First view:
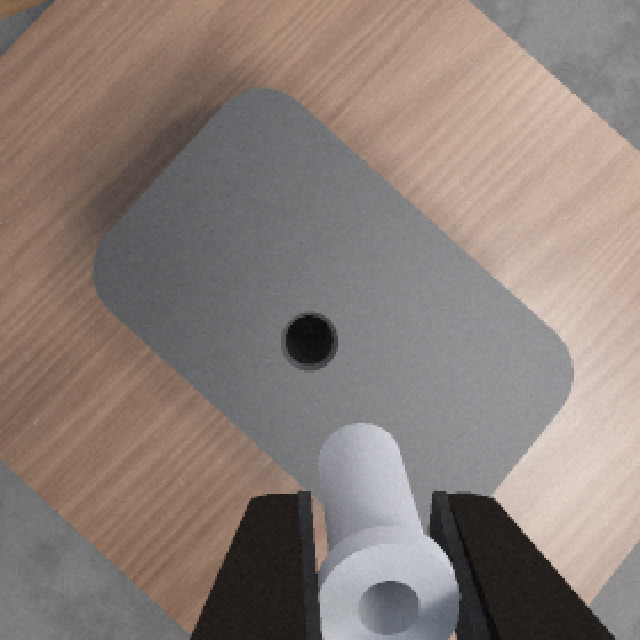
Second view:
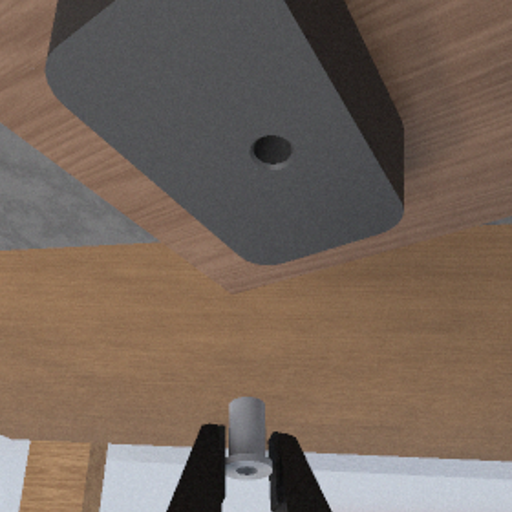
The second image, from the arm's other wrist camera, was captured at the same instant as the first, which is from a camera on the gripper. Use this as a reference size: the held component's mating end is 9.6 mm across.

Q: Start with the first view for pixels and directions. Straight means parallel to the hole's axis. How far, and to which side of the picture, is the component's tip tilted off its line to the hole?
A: 4° to the right
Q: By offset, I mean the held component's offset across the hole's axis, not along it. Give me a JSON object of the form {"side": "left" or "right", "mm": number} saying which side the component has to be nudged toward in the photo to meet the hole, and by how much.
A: {"side": "left", "mm": 2.5}
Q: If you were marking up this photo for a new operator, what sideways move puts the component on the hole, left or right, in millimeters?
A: Left, 2.5 mm
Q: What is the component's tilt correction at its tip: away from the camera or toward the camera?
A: The tip needs 13° away from the camera.
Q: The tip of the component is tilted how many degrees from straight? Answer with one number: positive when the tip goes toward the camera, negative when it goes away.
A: +13°
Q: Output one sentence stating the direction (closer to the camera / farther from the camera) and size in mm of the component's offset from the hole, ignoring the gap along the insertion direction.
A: The component is 7.1 mm closer to the camera.
